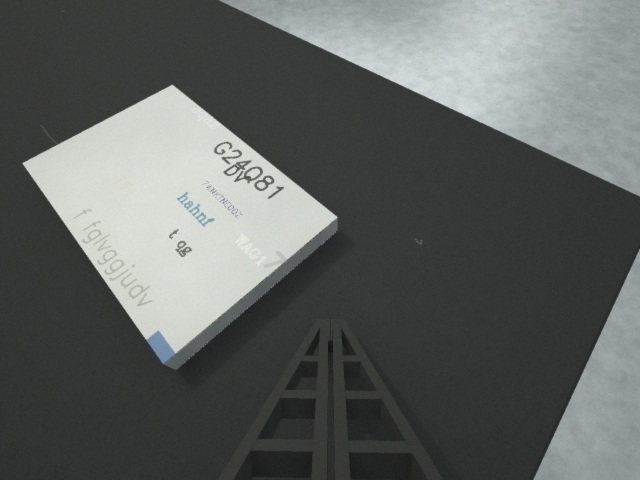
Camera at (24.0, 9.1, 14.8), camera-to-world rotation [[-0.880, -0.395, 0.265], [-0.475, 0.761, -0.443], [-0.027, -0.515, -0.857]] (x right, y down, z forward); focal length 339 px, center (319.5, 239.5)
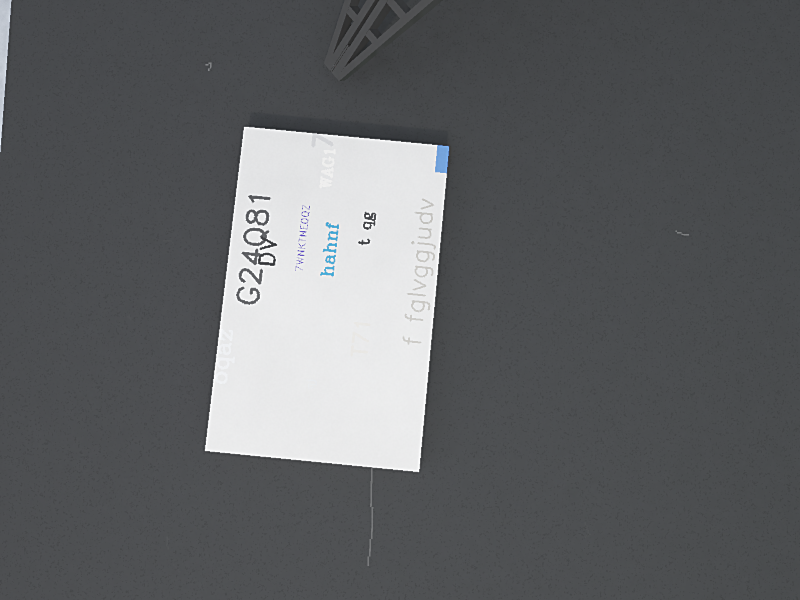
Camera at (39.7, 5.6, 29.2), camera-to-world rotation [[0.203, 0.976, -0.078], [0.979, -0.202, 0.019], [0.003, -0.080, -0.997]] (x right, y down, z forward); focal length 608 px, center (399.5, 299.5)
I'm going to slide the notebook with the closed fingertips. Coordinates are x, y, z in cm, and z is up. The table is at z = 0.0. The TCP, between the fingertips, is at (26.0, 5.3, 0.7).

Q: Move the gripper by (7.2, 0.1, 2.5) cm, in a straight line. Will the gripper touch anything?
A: No.
